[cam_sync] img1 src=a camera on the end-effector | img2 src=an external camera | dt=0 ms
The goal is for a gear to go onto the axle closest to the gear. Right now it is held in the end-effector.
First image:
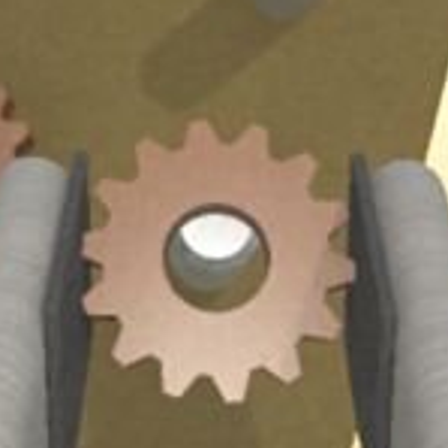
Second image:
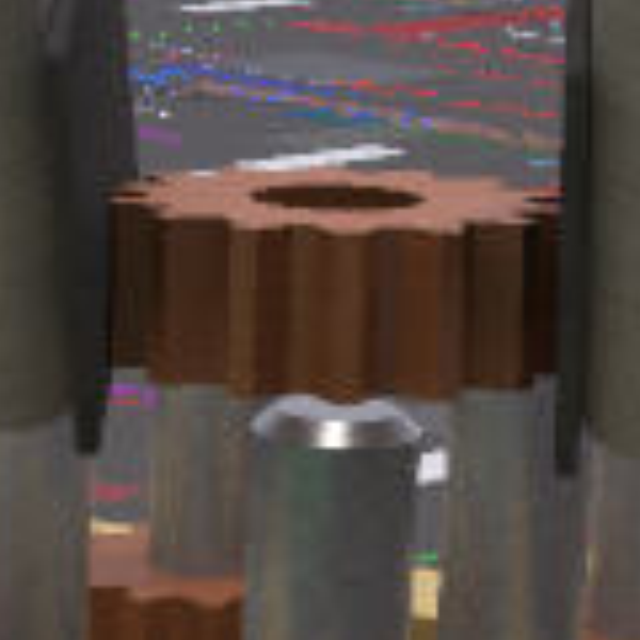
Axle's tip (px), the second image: [337, 407]
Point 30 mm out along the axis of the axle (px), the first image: [224, 187]
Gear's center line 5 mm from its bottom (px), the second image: [334, 278]
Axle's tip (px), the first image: [216, 220]
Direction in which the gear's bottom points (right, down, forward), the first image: [0.02, 0.24, 0.97]
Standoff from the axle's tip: 4.1 mm
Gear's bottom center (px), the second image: [332, 359]

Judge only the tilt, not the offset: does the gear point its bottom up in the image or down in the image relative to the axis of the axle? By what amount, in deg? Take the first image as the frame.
Down, 1°
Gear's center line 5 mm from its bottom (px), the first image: [216, 262]

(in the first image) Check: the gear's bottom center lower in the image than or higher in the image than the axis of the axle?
Lower

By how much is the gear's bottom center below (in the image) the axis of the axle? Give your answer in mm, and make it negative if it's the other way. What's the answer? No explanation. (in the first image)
5.2
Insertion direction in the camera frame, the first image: [0.00, 0.23, 0.97]
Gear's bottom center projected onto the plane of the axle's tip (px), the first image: [215, 269]
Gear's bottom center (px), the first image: [215, 266]
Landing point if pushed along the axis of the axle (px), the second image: [329, 425]
